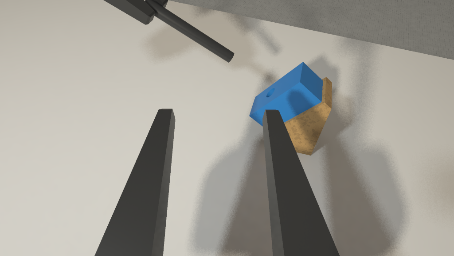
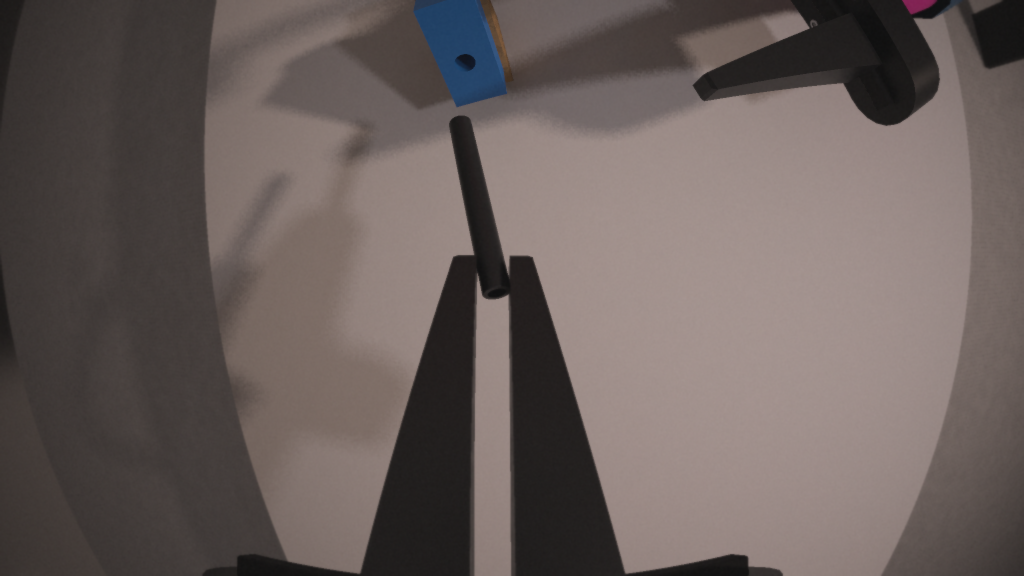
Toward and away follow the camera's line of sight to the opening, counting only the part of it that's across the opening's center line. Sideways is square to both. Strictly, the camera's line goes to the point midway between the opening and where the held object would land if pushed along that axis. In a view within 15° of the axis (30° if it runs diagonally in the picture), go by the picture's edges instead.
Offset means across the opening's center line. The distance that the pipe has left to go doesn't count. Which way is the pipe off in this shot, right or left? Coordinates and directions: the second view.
It's off to the left.

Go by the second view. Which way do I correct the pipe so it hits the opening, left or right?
right

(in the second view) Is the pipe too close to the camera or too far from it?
Too far

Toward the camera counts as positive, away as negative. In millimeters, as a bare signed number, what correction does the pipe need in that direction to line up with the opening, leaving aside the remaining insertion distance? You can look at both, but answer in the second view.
1.9

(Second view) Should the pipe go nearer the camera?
Yes

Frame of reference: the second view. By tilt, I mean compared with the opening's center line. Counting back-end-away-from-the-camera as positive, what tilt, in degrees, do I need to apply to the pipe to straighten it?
-3 degrees

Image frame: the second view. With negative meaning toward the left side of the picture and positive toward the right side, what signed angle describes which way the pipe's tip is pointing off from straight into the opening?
-7°

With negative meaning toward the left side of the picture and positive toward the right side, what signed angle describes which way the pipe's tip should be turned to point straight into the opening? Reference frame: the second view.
+7°
